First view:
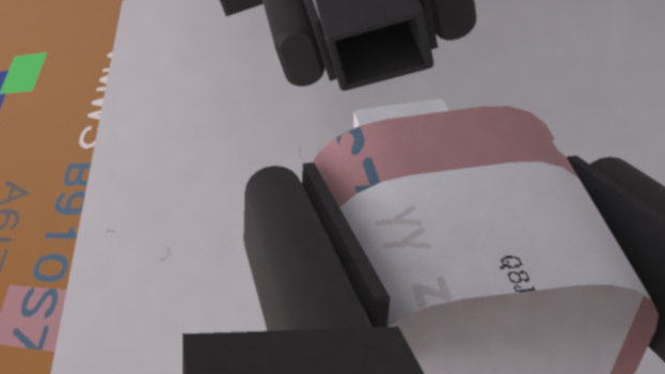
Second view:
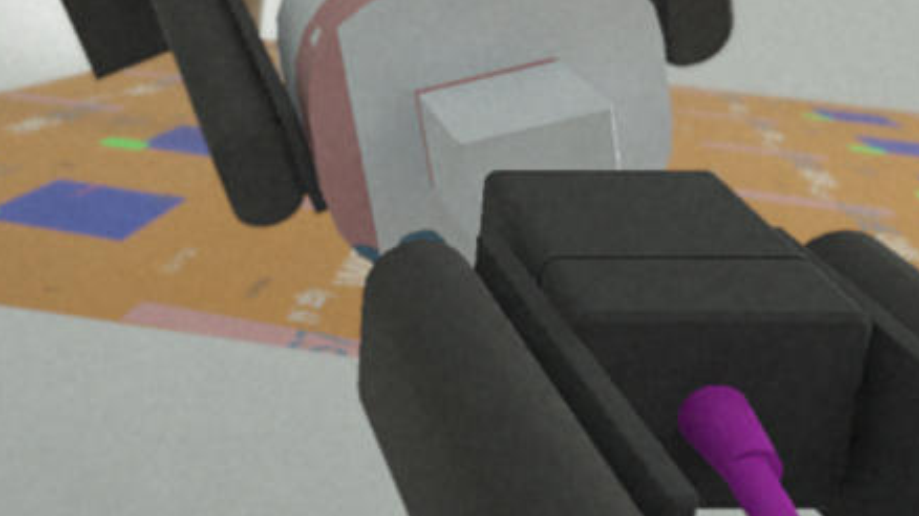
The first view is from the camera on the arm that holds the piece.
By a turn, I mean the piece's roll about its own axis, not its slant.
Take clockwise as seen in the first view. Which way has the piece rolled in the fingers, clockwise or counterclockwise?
Counterclockwise

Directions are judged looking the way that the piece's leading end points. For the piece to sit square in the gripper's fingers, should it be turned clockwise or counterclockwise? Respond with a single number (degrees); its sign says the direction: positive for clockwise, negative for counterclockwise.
+8

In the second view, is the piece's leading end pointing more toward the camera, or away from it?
Toward
